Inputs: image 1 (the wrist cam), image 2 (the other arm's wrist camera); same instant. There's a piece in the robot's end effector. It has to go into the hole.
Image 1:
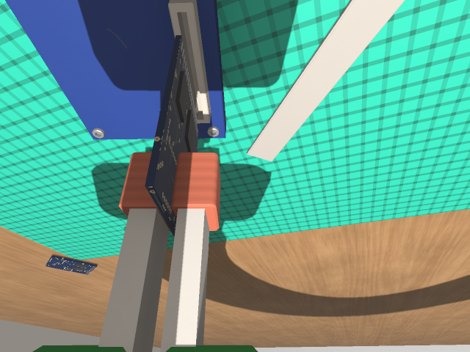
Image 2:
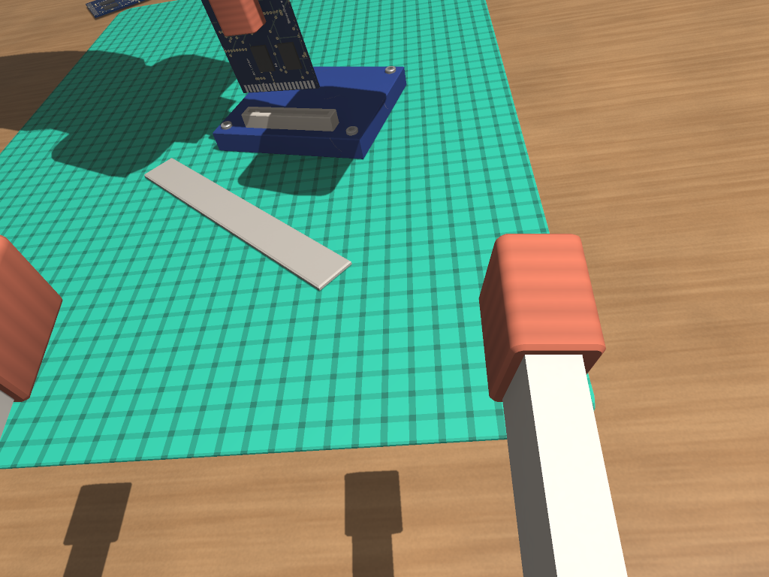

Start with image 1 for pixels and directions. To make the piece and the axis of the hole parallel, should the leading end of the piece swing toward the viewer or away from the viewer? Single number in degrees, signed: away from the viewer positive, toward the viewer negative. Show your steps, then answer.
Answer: Leading end at [189, 93]
30 mm back along its center line: [179, 166]
If it were straight, that would be at [176, 160]
The difference has a component of 5.7 px away from the viewer
At about 2.26 px/mm, that's 5.7 / 2.26 = 2.5 mm
Its rear end leans asin(2.5 / 30) = 5° that way, so its leading end points toward the viewer
So: 5
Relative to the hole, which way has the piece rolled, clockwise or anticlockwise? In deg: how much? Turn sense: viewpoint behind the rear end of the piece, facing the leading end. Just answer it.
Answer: Clockwise, 2 deg
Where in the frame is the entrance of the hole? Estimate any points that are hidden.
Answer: [192, 75]
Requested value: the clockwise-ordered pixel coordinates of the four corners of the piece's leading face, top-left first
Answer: [175, 35], [181, 35], [198, 132], [194, 132]
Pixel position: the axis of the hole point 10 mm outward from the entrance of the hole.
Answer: [189, 91]
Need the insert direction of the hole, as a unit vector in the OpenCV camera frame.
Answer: [0.02, -0.79, 0.61]
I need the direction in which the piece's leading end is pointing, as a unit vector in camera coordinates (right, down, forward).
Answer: [0.00, -0.85, 0.53]
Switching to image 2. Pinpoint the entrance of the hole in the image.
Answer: [287, 111]
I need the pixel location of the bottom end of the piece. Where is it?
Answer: [280, 90]
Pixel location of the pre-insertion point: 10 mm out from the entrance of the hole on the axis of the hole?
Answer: [281, 91]
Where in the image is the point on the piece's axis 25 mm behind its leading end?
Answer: [258, 36]
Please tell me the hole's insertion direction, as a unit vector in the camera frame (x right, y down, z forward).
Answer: [0.16, 0.68, 0.71]
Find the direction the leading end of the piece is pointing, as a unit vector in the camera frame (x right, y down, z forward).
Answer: [0.25, 0.68, 0.69]
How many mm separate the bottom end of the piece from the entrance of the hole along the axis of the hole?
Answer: 10.9 mm
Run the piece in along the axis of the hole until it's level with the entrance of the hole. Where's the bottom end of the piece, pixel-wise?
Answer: [287, 111]
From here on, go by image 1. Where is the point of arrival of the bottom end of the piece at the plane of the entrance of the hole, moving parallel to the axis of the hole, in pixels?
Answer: [193, 75]
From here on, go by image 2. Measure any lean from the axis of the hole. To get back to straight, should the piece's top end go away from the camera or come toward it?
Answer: Toward
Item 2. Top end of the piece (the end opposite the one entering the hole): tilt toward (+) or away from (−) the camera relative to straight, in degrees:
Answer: -2°
